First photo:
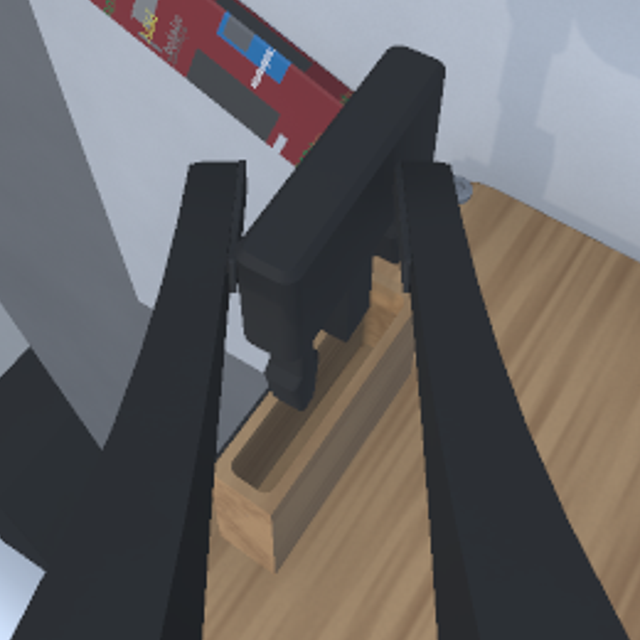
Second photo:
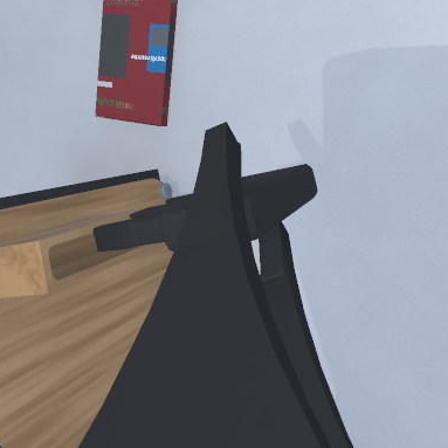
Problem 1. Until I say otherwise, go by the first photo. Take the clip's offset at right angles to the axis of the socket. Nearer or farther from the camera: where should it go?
nearer

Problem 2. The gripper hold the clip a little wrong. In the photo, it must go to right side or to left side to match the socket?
Left side

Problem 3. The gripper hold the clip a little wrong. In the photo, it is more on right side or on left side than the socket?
Right side

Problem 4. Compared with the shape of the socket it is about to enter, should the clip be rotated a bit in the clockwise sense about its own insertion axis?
Yes

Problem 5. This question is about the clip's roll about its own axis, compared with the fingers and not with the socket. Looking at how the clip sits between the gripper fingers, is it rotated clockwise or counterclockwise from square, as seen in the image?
Clockwise

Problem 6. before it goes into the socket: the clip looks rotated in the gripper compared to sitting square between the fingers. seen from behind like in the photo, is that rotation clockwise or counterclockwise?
clockwise

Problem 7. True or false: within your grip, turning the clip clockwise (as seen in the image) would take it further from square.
True
